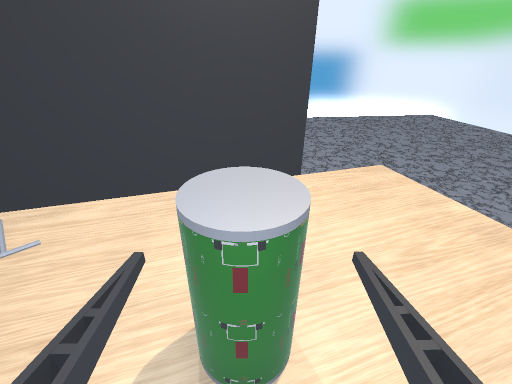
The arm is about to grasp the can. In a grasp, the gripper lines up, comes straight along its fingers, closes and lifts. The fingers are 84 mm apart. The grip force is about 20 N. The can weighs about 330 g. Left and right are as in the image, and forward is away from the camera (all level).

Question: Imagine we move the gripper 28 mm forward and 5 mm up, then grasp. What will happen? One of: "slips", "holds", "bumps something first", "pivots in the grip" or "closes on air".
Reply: holds
